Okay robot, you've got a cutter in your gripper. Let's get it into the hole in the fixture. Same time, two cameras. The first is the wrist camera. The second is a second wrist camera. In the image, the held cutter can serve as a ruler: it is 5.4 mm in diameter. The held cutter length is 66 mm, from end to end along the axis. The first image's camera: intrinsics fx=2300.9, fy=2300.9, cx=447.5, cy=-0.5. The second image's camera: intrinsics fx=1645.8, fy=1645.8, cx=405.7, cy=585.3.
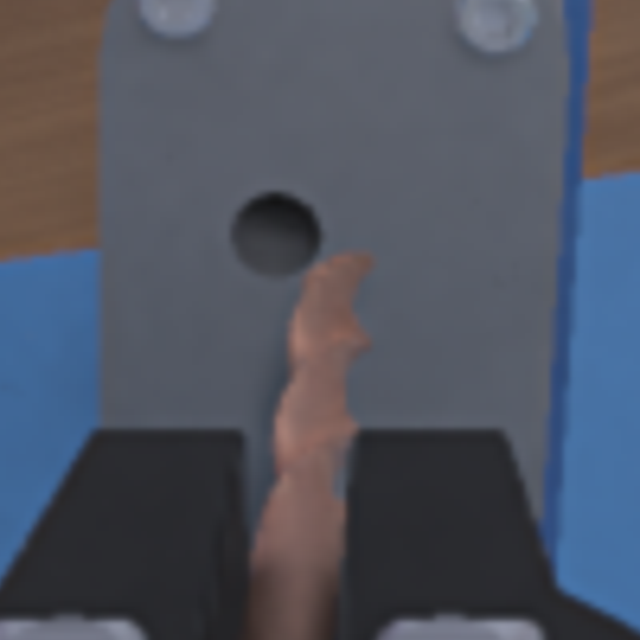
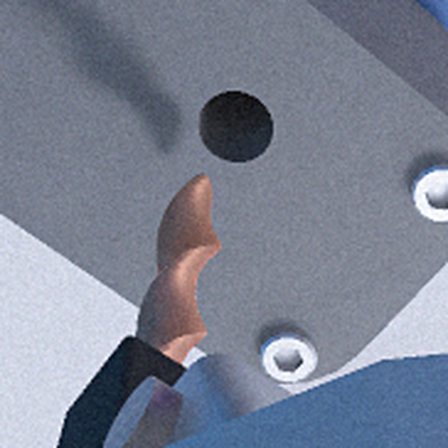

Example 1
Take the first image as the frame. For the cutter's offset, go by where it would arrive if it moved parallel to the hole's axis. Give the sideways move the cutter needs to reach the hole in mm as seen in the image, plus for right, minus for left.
-5 mm

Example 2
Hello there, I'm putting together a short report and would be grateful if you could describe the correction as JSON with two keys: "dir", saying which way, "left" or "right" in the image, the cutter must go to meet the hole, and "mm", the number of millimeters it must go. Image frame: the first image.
{"dir": "left", "mm": 5}

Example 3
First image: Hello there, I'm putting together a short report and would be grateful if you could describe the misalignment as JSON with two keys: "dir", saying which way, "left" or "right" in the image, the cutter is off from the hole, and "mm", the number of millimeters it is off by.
{"dir": "right", "mm": 5}
